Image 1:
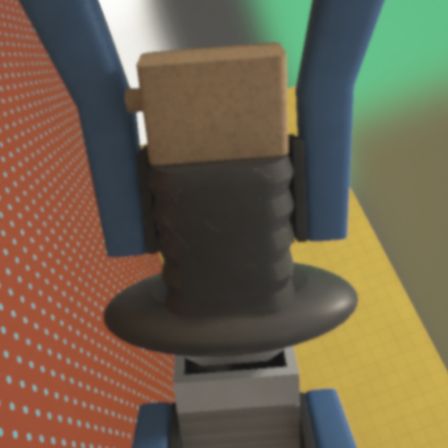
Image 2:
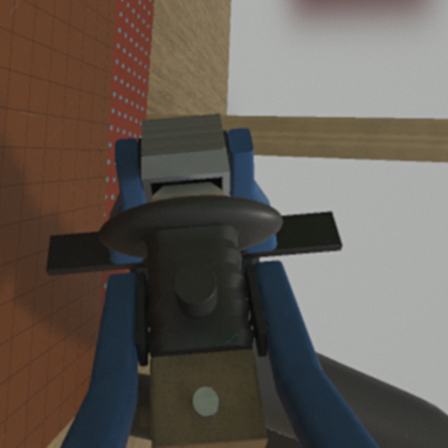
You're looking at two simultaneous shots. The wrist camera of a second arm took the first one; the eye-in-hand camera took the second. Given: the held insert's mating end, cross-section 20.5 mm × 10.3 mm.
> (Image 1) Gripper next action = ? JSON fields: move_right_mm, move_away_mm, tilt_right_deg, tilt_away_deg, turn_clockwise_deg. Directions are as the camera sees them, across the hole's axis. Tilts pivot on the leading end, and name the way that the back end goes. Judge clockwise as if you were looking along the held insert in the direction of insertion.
{"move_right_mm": 0.0, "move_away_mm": 0.0, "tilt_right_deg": 0, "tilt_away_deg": 0, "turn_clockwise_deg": 0}
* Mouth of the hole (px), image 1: (234, 351)
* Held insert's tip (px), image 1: (234, 351)
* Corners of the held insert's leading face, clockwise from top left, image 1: (202, 342), (264, 337), (268, 360), (202, 365)
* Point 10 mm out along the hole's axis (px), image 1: (231, 315)
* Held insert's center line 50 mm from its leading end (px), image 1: (216, 131)
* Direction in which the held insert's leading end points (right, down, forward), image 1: [0.07, 0.89, 0.45]
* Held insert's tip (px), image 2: (187, 191)
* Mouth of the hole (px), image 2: (187, 190)
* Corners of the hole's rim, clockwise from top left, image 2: (149, 182), (222, 176), (222, 198), (153, 203)
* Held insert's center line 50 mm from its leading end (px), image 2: (203, 376)
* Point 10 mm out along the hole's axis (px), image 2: (189, 220)
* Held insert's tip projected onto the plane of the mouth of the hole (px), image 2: (187, 190)
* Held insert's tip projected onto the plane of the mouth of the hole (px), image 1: (234, 351)
